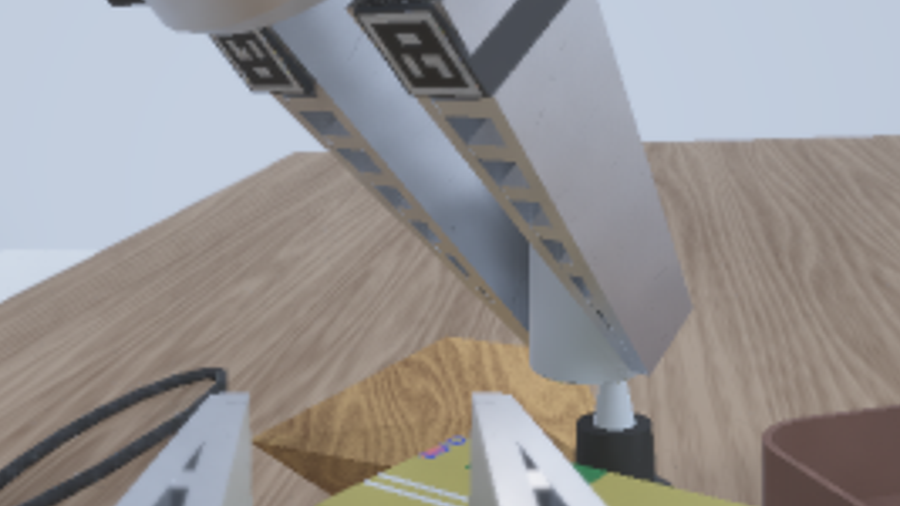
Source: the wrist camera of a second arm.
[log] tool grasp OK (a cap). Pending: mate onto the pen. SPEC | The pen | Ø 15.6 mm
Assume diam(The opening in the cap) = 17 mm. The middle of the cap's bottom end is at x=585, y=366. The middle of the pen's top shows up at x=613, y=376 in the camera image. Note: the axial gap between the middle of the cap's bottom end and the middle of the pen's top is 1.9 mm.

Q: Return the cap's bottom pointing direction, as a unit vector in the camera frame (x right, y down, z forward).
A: [0.04, 0.98, 0.20]
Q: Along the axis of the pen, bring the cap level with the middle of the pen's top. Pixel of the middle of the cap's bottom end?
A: x=586, y=376
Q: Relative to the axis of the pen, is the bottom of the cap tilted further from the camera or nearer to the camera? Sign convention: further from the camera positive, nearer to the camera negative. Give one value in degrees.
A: 2.1
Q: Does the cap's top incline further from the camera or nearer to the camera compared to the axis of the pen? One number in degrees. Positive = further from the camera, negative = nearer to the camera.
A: -2.1
